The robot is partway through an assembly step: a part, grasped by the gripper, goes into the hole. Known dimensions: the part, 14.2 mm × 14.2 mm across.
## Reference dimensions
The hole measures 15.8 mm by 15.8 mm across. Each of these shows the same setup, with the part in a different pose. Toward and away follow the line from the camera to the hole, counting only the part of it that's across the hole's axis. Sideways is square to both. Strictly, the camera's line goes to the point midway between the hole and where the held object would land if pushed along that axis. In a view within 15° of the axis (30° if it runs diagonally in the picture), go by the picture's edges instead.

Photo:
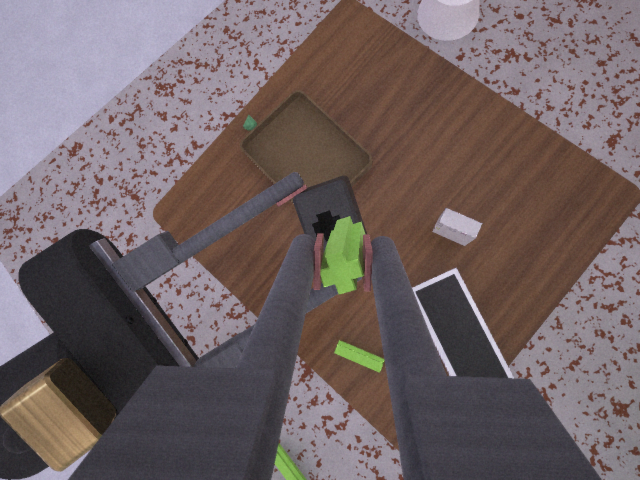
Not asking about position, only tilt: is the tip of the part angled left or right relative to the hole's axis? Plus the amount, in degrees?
1.2 degrees right

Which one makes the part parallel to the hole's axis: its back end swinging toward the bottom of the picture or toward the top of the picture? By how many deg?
4.2 degrees up

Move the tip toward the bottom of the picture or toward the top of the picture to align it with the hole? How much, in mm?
3.9 mm down
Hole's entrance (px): [327, 226]
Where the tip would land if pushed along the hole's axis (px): [350, 219]

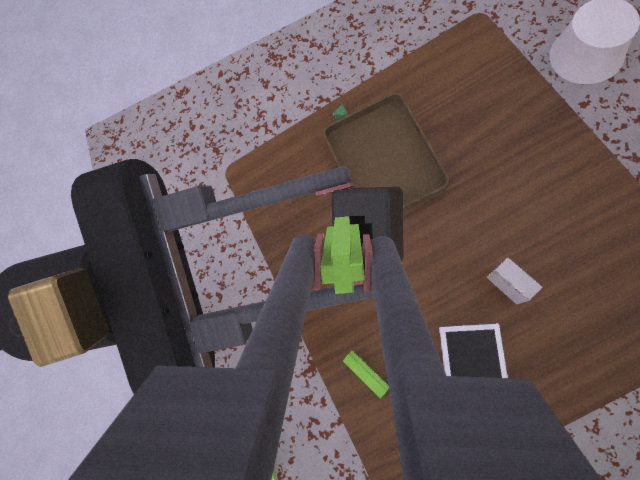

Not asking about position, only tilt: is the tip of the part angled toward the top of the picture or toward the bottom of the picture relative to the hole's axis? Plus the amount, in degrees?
14.3 degrees up

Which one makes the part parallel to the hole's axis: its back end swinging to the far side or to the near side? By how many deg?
10.0 degrees to the far side

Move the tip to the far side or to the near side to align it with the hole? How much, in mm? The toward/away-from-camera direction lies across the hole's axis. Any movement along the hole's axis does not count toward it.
1.4 mm to the far side
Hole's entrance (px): [357, 231]
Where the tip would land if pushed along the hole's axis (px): [357, 225]

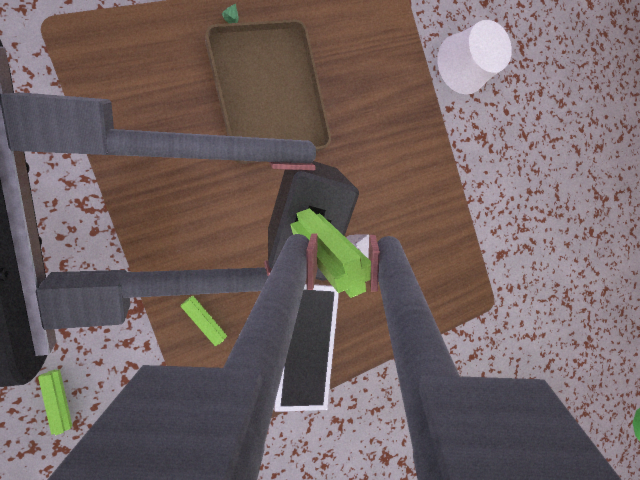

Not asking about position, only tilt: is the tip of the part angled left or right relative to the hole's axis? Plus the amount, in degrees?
11.6 degrees left

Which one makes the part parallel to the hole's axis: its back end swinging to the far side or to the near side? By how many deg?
7.8 degrees to the near side

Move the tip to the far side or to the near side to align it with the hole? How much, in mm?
1.8 mm to the far side
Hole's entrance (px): [312, 224]
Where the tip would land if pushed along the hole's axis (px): [305, 222]

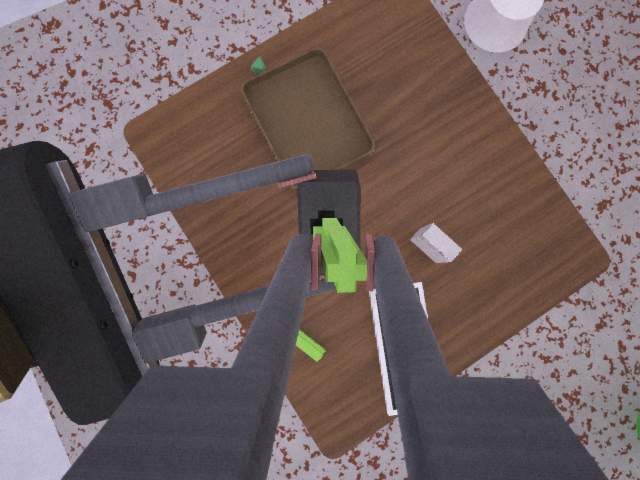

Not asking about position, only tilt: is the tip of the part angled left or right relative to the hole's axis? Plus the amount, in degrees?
9.2 degrees left

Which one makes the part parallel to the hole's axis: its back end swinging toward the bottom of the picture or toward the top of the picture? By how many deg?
0.8 degrees down

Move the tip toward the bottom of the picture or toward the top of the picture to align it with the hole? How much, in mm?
1.1 mm down
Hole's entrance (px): [326, 226]
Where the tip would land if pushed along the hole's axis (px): [330, 224]

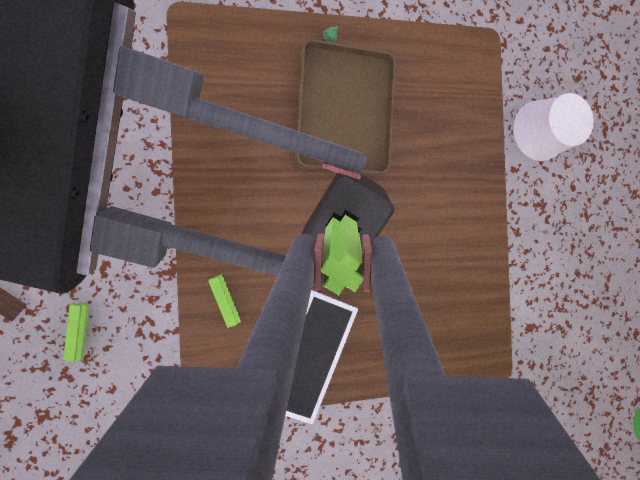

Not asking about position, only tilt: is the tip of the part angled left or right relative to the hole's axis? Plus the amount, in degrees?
0.5 degrees left

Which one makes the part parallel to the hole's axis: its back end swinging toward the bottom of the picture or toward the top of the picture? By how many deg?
0.8 degrees up

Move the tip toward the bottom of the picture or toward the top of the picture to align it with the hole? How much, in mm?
1.6 mm down
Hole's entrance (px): [343, 227]
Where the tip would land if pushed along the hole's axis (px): [342, 224]
